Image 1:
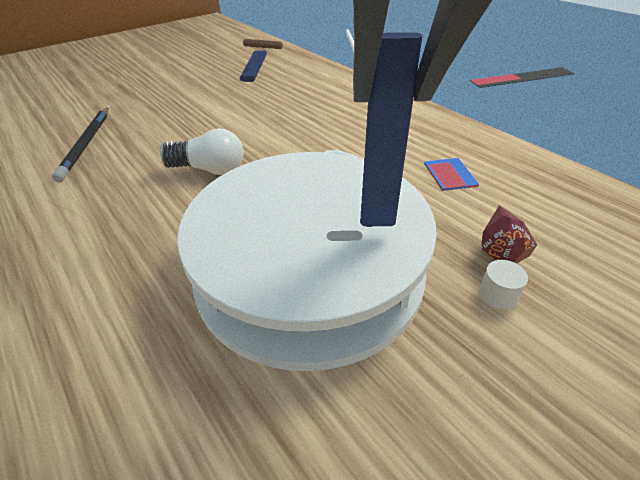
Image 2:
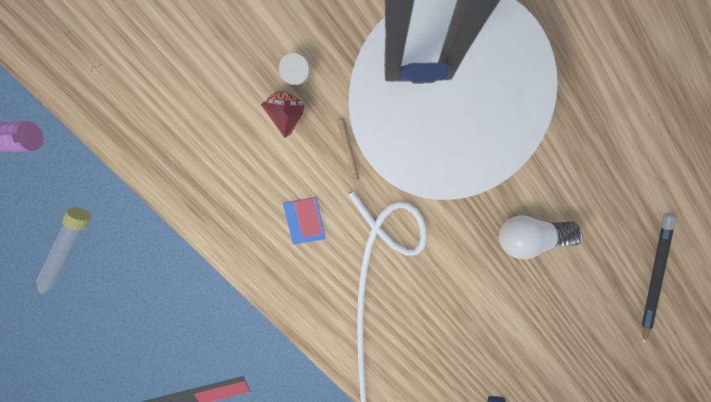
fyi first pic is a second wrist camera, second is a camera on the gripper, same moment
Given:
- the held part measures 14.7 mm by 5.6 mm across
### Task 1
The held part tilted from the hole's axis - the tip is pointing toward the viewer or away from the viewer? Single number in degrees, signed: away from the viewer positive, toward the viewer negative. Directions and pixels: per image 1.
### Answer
0
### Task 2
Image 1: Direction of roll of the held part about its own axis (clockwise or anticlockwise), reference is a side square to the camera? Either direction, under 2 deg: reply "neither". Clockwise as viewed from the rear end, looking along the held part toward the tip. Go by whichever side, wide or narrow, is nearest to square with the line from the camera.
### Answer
anticlockwise
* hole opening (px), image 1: [344, 235]
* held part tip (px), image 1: [377, 222]
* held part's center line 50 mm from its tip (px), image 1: [390, 105]
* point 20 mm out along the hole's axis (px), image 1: [345, 197]
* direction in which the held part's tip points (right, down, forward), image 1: [0.02, 0.74, 0.67]
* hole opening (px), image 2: [423, 77]
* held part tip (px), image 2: [400, 75]
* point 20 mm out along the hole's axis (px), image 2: [431, 76]
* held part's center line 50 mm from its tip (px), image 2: [415, 73]
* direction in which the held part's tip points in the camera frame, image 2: [0.00, -0.32, 0.95]
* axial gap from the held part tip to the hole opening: 7.7 mm
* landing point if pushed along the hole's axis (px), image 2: [398, 76]
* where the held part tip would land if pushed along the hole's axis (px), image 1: [376, 236]
